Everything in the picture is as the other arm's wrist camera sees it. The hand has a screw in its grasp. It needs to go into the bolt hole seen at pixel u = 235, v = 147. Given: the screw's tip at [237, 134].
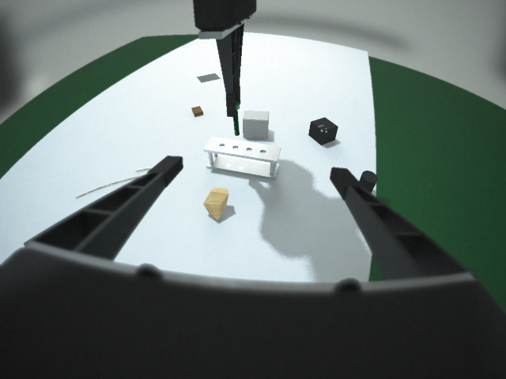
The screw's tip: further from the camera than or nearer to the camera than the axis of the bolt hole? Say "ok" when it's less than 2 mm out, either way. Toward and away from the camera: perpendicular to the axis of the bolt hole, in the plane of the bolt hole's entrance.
further

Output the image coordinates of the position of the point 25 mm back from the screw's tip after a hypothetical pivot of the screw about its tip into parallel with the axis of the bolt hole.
[236, 116]

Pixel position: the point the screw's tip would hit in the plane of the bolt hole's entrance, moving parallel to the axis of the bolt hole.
[237, 143]

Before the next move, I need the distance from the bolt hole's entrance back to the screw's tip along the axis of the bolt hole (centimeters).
1.2 cm

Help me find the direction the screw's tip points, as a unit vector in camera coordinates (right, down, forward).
[0.03, 0.62, 0.78]

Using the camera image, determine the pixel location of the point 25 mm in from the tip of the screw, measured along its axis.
[235, 117]

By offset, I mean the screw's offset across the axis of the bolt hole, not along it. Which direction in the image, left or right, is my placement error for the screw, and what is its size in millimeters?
Right, 3 mm
